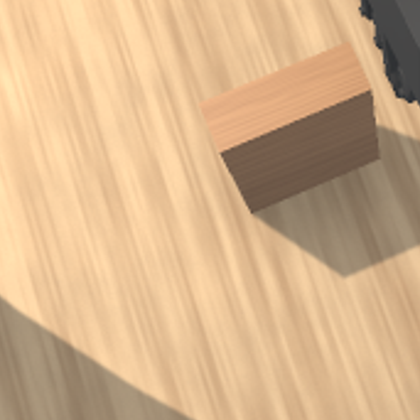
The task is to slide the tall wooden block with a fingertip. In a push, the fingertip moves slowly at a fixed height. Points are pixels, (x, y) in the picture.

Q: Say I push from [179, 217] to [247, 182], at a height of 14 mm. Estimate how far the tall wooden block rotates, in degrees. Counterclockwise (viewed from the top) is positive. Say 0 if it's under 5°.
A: 0

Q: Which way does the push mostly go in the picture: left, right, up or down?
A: right
